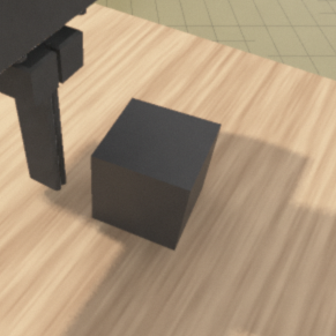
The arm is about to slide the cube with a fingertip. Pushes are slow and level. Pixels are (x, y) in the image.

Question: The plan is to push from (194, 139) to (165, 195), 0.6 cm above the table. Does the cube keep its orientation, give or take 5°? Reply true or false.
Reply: false
